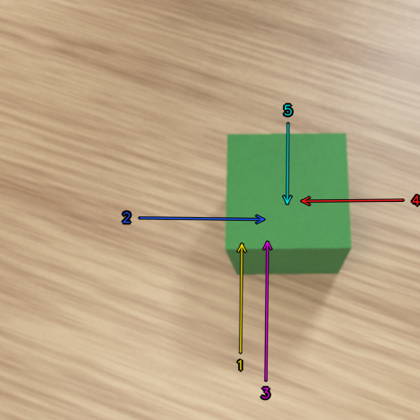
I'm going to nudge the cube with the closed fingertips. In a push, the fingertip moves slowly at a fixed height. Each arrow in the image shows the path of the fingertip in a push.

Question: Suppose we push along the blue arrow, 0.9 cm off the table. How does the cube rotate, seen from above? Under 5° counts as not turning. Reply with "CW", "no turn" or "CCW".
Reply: no turn
